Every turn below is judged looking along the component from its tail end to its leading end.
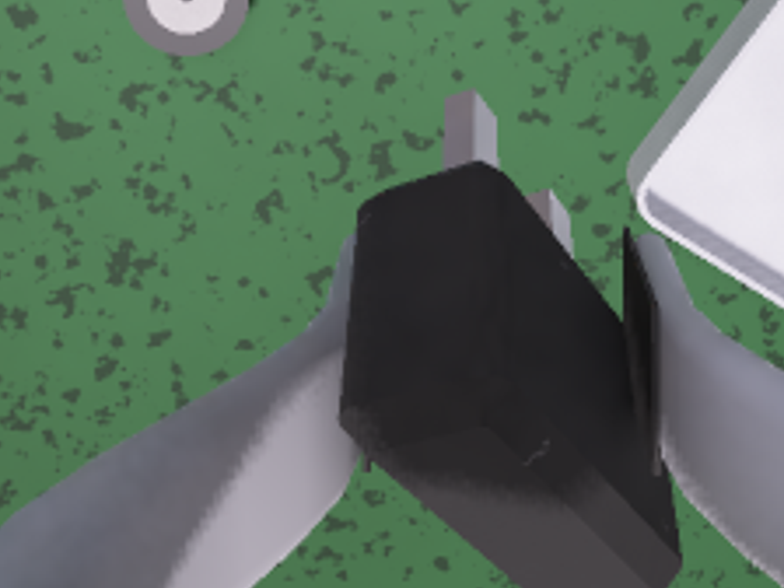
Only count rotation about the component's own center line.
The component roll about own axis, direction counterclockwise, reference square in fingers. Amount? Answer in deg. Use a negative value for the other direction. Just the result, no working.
27
